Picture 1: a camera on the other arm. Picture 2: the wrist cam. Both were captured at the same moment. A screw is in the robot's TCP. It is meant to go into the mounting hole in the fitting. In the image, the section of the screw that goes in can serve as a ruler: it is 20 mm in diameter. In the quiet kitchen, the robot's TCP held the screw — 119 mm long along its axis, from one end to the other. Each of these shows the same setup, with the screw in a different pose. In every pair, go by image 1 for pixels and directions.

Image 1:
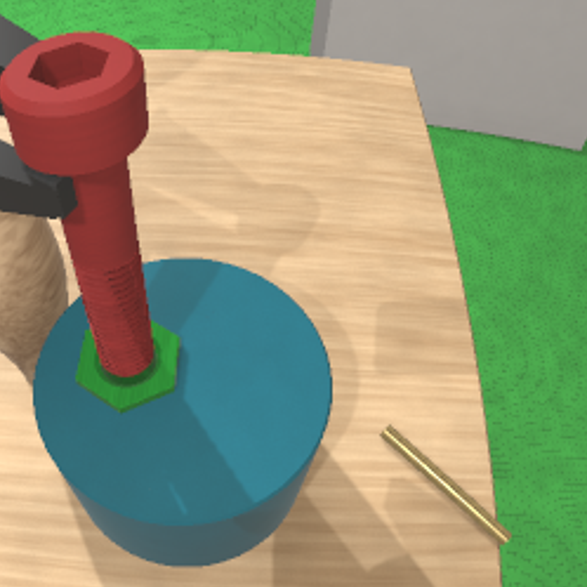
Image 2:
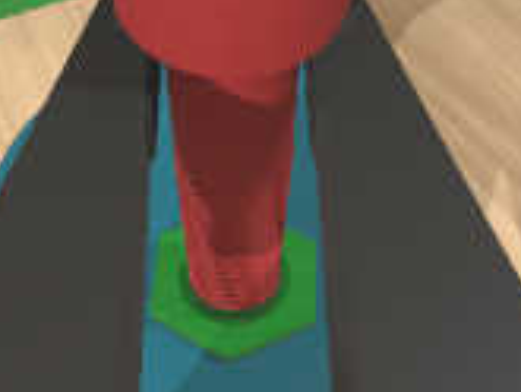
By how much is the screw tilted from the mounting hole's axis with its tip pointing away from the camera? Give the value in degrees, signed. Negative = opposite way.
0
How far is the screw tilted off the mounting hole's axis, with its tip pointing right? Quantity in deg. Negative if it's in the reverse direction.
0
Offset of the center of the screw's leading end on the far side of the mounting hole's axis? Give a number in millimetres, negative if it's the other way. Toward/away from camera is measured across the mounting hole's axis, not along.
0.0

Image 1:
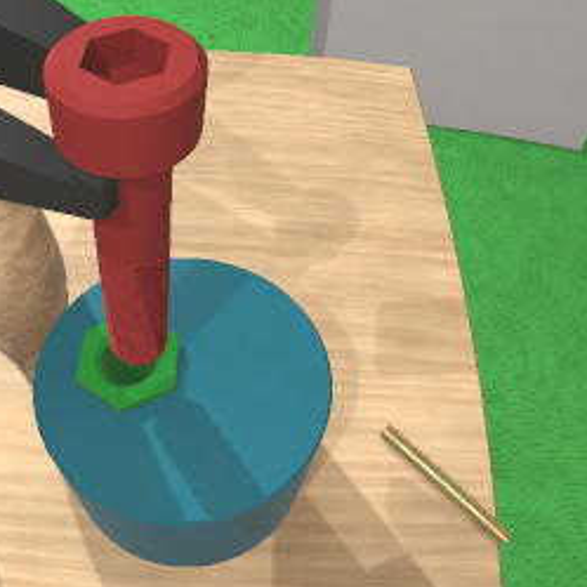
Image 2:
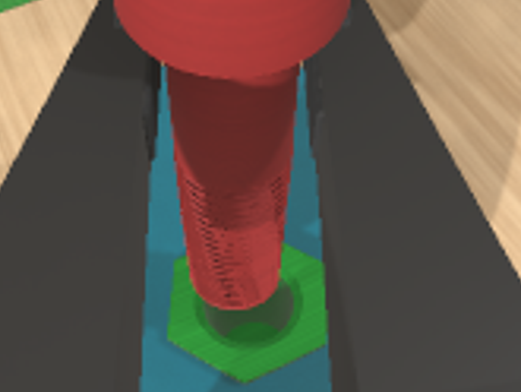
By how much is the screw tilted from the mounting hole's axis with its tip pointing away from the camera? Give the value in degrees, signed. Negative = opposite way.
6
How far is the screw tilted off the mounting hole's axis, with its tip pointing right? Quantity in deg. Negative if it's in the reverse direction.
-3

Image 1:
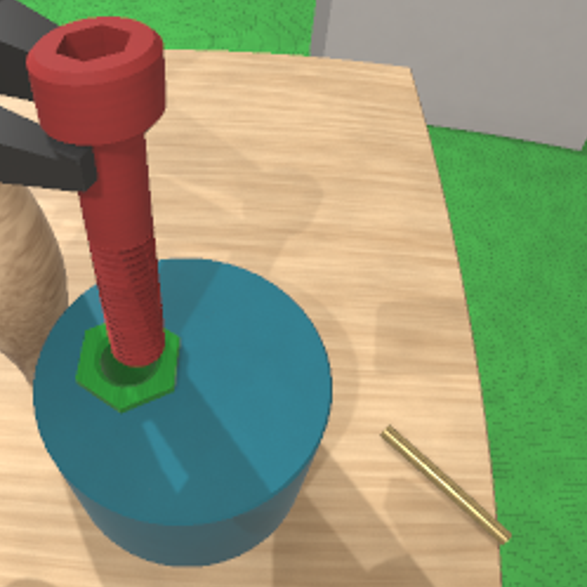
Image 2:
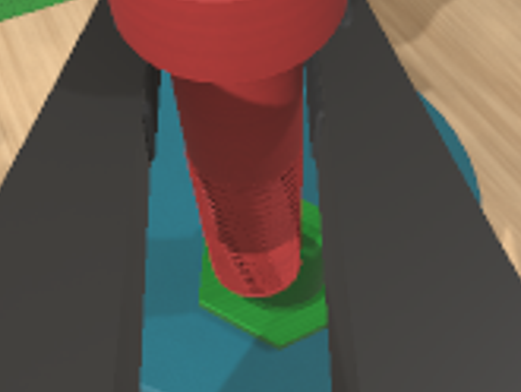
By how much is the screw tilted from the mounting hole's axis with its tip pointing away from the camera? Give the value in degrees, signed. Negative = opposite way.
-3
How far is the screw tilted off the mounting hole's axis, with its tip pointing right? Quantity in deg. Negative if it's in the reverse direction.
-1
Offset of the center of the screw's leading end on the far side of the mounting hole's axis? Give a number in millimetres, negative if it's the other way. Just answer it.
3.6

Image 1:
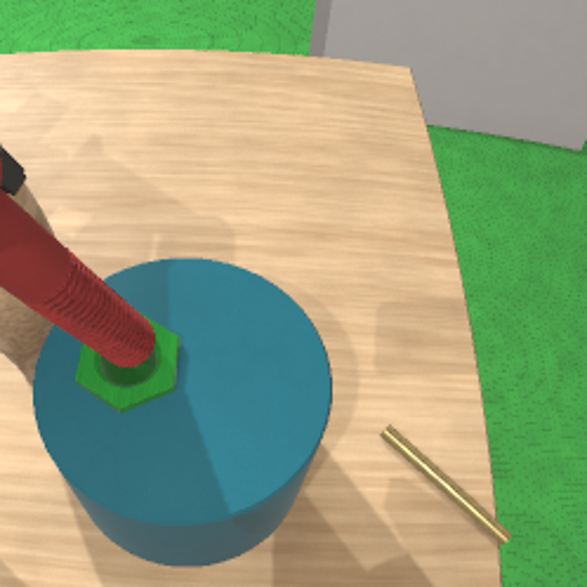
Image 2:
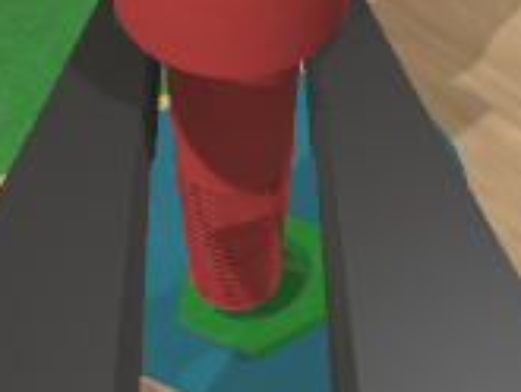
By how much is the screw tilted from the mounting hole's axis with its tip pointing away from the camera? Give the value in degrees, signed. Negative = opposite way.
6
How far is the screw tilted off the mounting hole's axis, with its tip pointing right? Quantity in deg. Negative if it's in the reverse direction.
20
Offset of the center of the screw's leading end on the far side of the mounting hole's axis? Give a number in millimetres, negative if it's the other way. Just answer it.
3.2

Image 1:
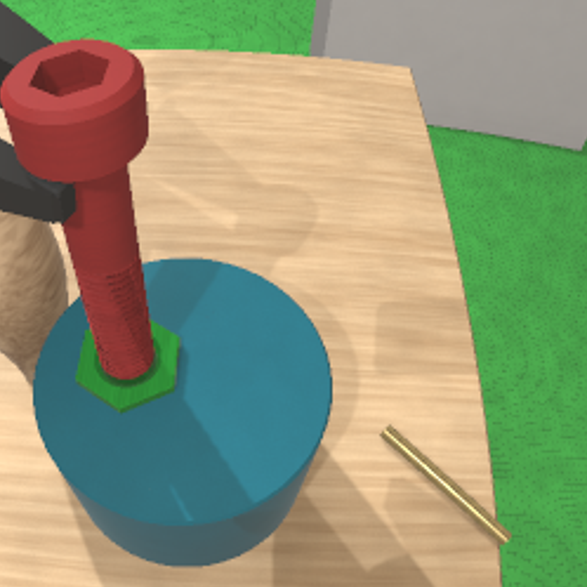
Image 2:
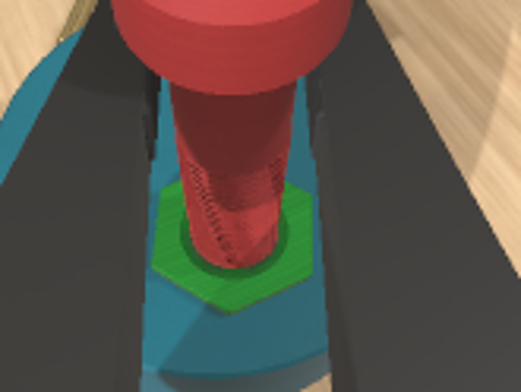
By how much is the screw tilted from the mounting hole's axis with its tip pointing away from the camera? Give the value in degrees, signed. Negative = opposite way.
0
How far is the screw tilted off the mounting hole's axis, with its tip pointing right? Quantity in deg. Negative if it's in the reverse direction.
0
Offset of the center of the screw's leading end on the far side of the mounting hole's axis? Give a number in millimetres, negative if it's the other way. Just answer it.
0.1

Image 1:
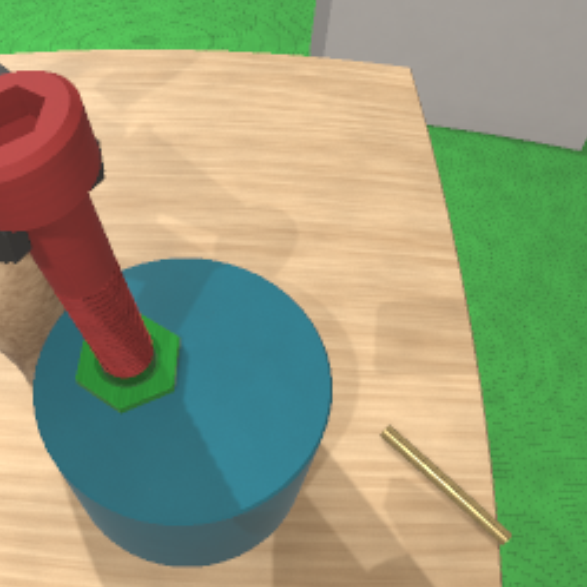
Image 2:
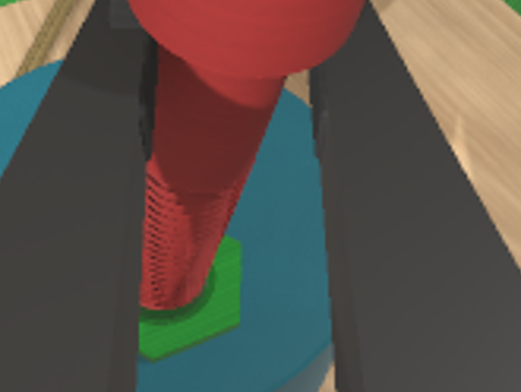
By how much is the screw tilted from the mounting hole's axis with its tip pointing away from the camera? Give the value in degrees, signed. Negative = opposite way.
6
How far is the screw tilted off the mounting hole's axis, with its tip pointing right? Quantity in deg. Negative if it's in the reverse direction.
7
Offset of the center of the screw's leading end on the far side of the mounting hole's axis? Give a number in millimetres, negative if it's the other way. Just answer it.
0.0
